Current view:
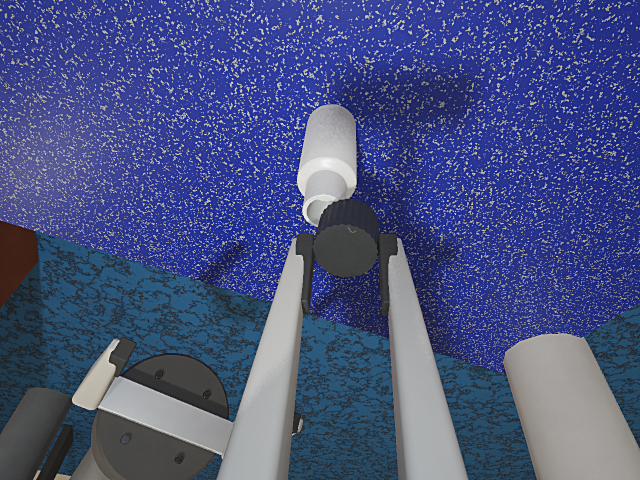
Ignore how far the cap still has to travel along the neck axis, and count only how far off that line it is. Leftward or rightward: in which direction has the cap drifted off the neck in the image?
Rightward
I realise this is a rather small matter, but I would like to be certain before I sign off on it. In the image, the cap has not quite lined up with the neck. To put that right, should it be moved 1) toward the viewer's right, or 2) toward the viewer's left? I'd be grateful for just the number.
2
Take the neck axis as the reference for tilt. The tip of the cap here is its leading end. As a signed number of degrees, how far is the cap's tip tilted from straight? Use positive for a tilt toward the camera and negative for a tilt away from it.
-8°
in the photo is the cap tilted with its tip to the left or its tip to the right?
right
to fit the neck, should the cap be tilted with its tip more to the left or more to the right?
left
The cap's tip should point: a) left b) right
a
